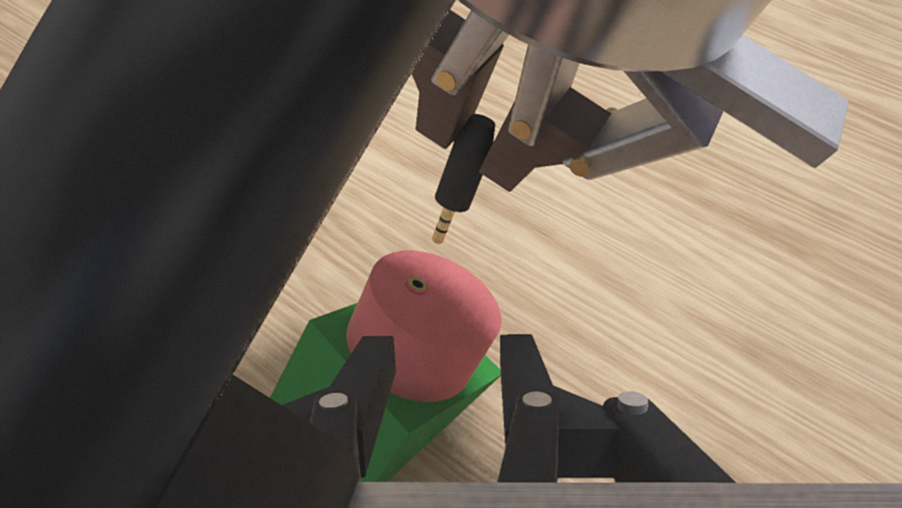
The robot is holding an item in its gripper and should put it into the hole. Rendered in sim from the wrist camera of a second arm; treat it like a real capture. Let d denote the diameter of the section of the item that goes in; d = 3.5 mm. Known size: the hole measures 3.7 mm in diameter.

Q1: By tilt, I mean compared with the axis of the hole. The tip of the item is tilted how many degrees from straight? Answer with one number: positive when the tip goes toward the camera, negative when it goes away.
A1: -2°
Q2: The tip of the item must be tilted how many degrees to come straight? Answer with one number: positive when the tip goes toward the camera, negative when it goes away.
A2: +2°
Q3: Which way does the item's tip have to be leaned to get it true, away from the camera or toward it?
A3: Toward
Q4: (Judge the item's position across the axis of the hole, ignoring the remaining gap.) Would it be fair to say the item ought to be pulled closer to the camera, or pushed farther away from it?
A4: pushed
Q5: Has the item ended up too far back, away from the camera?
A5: No
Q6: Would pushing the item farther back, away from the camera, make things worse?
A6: No
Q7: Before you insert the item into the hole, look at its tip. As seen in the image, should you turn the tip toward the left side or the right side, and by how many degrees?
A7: The left side, 4 degrees
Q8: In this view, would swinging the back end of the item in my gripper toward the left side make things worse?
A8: Yes
